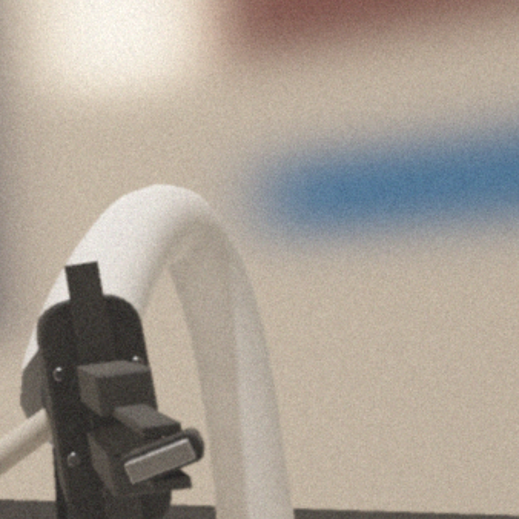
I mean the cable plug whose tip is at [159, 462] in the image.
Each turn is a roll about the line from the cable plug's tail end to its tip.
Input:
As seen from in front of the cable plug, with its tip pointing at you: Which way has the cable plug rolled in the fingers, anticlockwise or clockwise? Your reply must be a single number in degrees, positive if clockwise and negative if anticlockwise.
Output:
-16
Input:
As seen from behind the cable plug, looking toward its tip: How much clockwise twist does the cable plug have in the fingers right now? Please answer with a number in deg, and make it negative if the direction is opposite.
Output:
16
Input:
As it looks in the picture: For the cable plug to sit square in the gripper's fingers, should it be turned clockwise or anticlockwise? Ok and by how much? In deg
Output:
Clockwise, 16°
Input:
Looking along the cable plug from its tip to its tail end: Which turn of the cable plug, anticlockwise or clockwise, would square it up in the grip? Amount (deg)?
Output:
Clockwise, 16°
